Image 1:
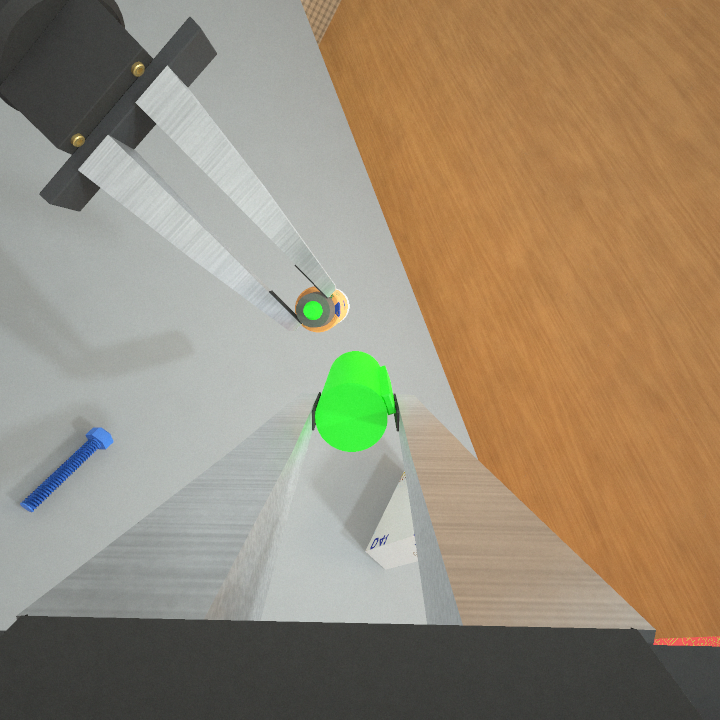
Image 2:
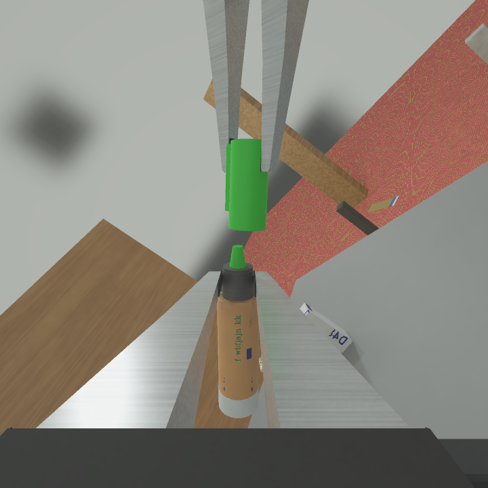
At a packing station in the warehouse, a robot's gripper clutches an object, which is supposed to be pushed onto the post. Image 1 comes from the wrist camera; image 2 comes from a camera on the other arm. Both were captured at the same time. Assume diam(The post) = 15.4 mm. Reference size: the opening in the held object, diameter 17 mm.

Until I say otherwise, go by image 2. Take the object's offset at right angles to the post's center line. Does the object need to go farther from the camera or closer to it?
Closer to the camera, by 30.4 mm.
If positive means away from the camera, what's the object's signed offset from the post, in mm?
+30.4 mm
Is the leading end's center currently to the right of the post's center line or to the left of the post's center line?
Right
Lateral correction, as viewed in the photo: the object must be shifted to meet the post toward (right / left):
Left
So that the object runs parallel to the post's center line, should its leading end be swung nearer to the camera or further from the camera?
Further
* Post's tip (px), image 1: (309, 311)
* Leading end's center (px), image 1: (355, 377)
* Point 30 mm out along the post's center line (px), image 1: (295, 315)
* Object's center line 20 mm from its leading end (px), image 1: (354, 391)
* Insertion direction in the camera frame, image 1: [0.04, -0.15, 0.99]
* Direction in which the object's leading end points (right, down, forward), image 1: [0.02, -0.21, 0.98]
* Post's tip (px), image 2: (237, 246)
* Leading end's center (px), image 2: (247, 228)
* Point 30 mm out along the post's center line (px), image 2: (237, 179)
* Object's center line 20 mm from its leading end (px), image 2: (248, 192)
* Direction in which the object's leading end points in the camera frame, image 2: [-0.03, 0.98, 0.17]
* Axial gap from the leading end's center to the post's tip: 2.4 mm
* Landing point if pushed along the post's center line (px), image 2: (247, 233)
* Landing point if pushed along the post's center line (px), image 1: (356, 375)
